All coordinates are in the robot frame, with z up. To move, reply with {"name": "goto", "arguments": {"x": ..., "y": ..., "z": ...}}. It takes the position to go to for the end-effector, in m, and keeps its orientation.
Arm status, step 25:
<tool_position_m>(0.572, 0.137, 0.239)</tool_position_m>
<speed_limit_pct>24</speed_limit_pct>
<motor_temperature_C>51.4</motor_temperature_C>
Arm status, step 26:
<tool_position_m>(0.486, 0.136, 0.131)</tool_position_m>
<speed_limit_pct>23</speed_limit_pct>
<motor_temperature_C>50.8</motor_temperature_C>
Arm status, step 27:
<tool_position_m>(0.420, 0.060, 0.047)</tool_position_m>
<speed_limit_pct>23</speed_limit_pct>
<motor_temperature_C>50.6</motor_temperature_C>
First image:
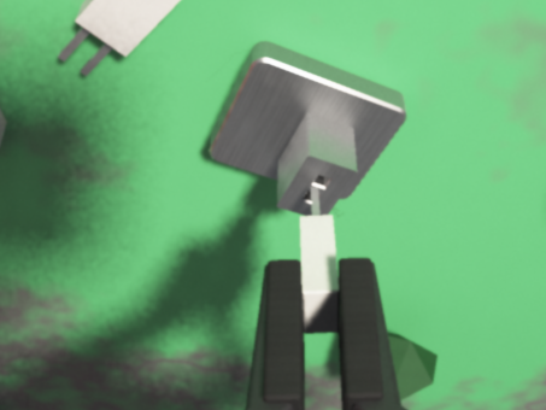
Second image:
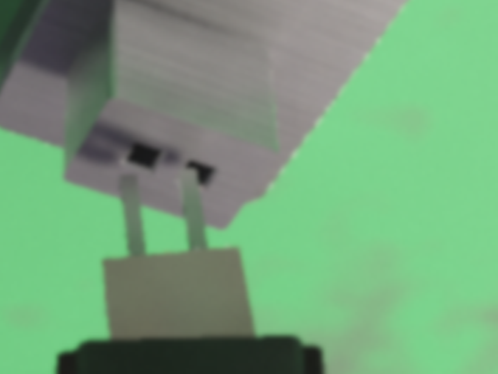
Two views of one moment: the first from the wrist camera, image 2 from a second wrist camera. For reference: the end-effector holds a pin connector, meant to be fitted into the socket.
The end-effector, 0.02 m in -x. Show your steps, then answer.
Now at (0.420, 0.060, 0.047)
Move by (-0.020, 0.000, 0.000)
x: 0.420 - 0.020 = 0.400
y: 0.060 + 0.000 = 0.060
z: 0.047 + 0.000 = 0.047
=> {"name": "goto", "arguments": {"x": 0.400, "y": 0.060, "z": 0.047}}
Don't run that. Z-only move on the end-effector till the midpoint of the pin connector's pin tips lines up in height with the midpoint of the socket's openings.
{"name": "goto", "arguments": {"x": 0.420, "y": 0.060, "z": 0.045}}
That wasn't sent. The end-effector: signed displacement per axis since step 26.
(-0.066, -0.076, -0.084)
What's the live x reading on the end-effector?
0.420
